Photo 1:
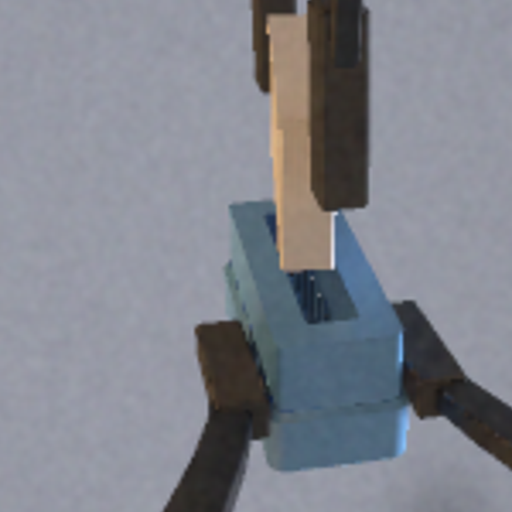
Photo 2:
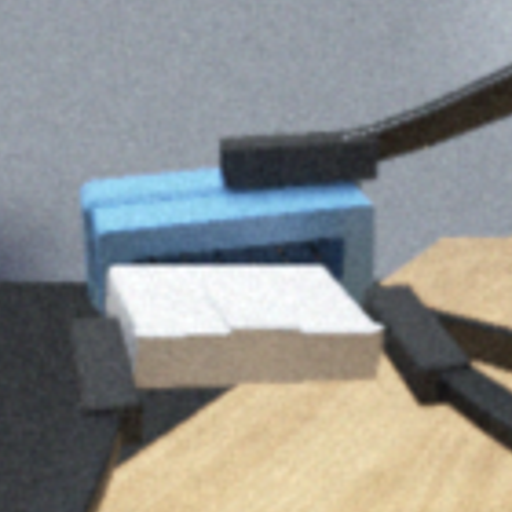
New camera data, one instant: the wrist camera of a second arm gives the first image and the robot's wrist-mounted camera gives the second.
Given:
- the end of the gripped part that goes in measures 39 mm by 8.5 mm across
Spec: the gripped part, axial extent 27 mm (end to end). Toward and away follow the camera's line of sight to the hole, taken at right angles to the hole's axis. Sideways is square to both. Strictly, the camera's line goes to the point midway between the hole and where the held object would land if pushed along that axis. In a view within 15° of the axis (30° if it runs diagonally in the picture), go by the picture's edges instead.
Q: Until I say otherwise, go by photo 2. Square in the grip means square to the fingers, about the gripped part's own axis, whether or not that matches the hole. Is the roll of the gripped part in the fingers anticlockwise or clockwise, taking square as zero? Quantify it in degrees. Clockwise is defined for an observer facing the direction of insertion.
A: Clockwise, 8°
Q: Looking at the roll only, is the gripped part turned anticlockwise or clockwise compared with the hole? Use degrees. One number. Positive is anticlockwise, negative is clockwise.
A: -8
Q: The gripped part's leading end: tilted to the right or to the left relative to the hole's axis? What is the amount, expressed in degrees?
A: Left, 5°
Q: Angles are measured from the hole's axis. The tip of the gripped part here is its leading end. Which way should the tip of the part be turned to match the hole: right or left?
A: Right
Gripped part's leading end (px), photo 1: (300, 207)
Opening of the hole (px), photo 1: (308, 261)
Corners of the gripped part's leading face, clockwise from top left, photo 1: (271, 153), (317, 152), (334, 270), (280, 272)
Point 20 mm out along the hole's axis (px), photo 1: (307, 153)
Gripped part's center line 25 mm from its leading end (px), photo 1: (300, 74)
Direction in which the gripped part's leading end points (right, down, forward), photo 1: [0.07, 0.83, 0.56]
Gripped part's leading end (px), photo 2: (216, 289)
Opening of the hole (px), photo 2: (240, 269)
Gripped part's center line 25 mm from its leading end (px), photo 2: (258, 352)
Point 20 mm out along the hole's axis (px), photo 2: (264, 315)
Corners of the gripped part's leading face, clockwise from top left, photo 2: (108, 267), (323, 266), (316, 310), (105, 312)
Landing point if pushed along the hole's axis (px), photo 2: (208, 272)
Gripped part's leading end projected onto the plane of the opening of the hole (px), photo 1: (301, 246)
